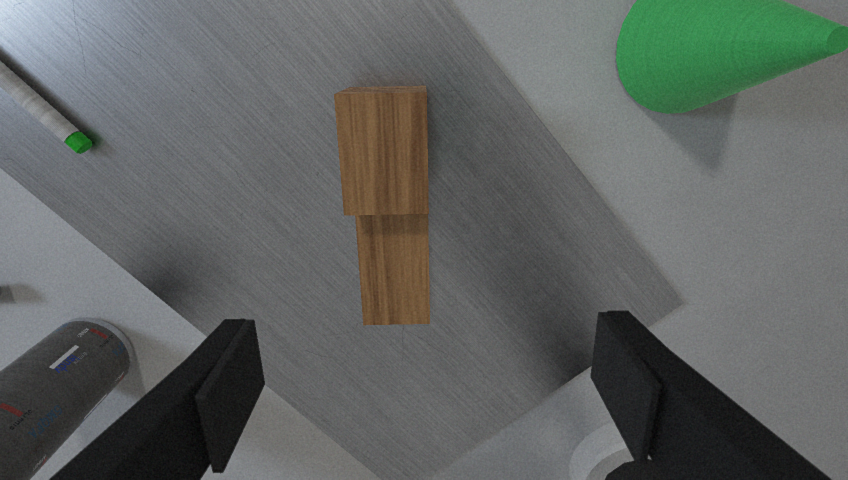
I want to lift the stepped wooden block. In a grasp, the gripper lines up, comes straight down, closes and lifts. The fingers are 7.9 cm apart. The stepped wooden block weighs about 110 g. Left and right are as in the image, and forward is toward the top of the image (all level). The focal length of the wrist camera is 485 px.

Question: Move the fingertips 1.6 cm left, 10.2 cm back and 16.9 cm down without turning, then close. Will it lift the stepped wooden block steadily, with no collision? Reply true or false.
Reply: false
